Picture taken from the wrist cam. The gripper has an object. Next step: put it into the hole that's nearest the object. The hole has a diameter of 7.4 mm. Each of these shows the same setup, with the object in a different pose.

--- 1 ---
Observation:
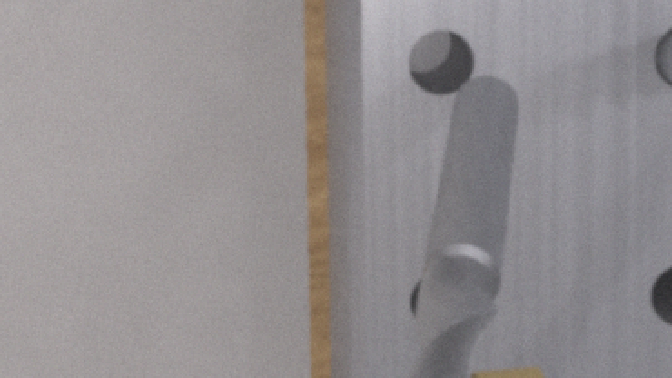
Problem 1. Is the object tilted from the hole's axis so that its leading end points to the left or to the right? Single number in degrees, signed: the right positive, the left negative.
11
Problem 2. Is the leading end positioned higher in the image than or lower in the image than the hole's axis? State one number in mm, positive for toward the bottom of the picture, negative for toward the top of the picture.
2.4
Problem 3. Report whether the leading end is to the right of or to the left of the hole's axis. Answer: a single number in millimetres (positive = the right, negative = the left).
3.0

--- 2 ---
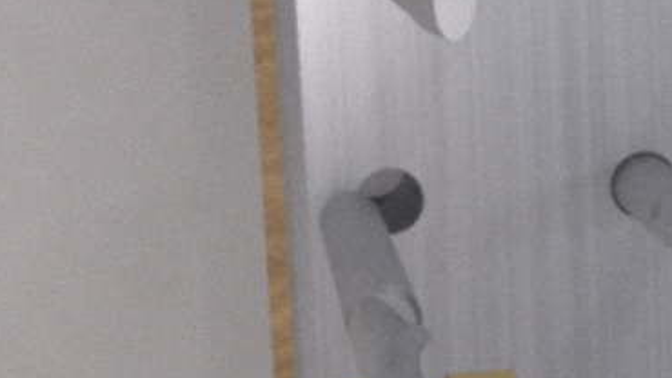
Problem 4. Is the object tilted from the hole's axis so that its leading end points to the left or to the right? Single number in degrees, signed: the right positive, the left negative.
-1
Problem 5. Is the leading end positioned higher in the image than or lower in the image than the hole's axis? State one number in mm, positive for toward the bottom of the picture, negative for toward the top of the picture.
1.6
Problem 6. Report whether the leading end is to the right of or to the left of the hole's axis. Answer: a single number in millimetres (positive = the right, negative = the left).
-4.5
